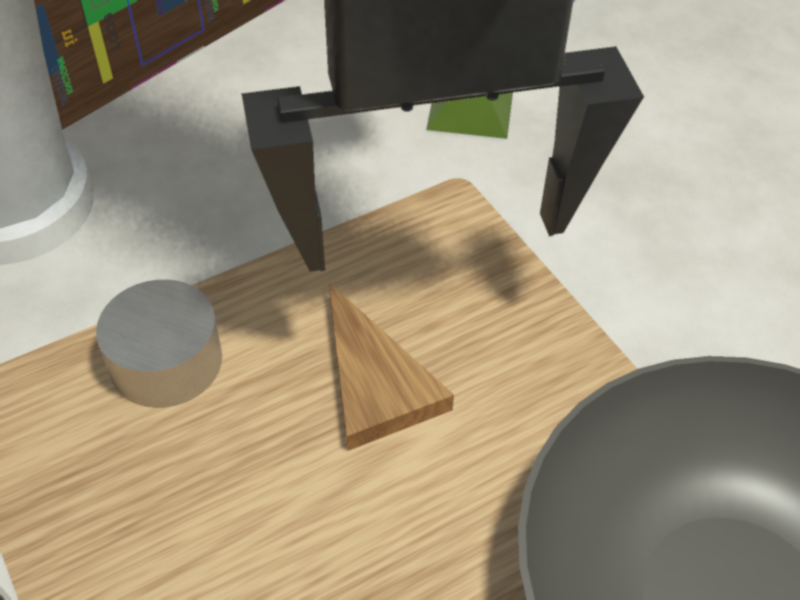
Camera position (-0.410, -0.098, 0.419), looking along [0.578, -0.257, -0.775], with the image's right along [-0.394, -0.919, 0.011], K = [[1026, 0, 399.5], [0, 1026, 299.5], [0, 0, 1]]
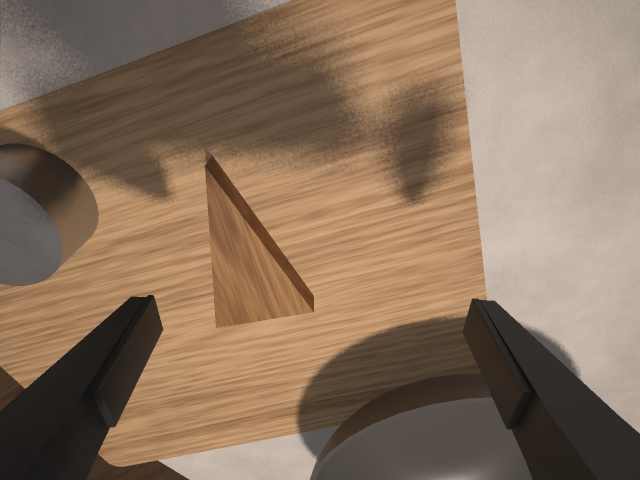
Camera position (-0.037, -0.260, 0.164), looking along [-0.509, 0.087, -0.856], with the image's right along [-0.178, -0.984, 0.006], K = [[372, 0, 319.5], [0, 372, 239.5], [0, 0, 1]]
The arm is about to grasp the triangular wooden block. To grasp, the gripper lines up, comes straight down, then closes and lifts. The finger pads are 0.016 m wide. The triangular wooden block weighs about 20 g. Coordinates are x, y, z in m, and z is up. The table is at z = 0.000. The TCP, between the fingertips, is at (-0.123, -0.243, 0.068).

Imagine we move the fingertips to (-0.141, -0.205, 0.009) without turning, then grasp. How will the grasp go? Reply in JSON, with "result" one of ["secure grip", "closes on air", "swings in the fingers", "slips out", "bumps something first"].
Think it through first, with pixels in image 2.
Open fingertips: (147, 270) and (351, 272)
Their height above the table: 0.009 m
Way in: clear.
The fingers overlap it by 0.005 m from their tips.
Width at the pads: 0.041 m
Once gripped, the pads press on it about 15° from head-on.
Weight: about 20 g
Center of mass: (249, 269), 0.001 m horizontally from the middle of where it's gripped
The pads can hold that.
Answer: {"result": "secure grip"}

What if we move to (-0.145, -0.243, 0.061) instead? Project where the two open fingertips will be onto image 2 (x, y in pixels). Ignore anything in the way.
(189, 342) and (458, 344)

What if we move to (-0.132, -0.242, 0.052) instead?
(183, 300) and (450, 303)

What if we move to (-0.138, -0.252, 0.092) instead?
(179, 398) and (520, 400)

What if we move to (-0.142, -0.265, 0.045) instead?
(248, 300) and (499, 303)
